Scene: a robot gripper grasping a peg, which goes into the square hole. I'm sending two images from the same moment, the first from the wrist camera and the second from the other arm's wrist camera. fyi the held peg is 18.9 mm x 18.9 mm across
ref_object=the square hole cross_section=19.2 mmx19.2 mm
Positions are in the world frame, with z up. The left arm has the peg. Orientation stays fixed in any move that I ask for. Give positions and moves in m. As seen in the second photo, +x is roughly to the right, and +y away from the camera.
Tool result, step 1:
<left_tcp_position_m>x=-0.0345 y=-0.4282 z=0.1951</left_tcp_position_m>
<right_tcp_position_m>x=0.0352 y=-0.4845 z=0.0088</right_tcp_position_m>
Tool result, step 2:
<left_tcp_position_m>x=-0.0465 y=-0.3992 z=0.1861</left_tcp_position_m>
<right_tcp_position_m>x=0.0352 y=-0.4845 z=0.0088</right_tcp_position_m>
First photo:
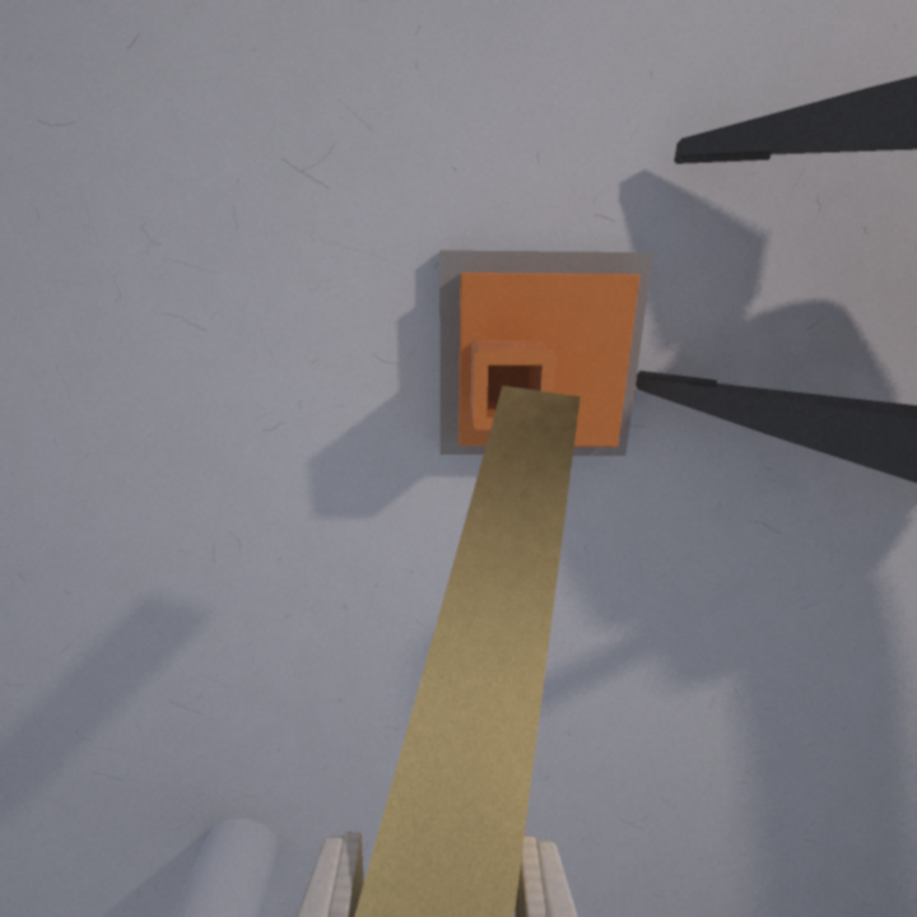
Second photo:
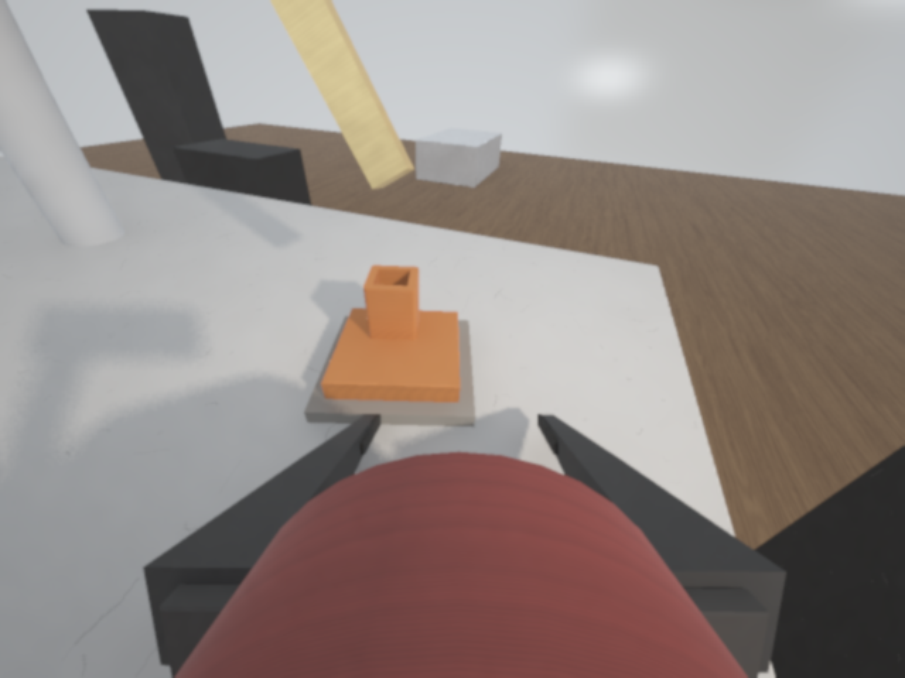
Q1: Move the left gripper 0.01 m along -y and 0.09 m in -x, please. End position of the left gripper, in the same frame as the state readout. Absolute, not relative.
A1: x=-0.1365 y=-0.4092 z=0.1861
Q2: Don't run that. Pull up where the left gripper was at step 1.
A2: x=-0.0345 y=-0.4282 z=0.1951
